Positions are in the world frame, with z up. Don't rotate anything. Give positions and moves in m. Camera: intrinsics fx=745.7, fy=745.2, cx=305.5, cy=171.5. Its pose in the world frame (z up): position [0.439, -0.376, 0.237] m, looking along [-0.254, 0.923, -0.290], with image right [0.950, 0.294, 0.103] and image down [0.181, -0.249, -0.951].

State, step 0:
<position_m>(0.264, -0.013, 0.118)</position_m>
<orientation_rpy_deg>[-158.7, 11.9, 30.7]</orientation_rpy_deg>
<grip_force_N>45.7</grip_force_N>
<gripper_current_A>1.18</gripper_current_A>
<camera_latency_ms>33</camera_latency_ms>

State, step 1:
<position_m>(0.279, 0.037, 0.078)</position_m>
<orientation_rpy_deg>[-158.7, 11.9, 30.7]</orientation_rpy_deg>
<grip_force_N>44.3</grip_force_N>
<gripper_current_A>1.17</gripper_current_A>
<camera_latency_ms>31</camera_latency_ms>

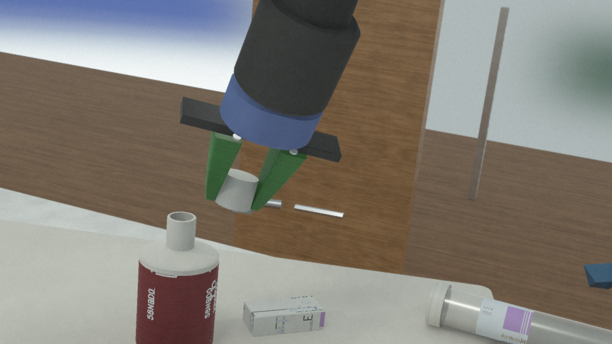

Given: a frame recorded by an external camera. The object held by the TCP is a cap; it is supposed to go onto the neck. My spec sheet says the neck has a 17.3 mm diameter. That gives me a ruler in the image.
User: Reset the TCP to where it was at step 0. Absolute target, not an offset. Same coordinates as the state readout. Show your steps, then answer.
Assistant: Now at (0.279, 0.037, 0.078)
Move by (-0.015, -0.050, 0.040)
x: 0.279 - 0.015 = 0.264
y: 0.037 - 0.050 = -0.013
z: 0.078 + 0.040 = 0.118
Answer: (0.264, -0.013, 0.118)
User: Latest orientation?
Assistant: [-158.7, 11.9, 30.7]
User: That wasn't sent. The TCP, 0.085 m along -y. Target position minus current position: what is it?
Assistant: (0.000, -0.085, 0.000)
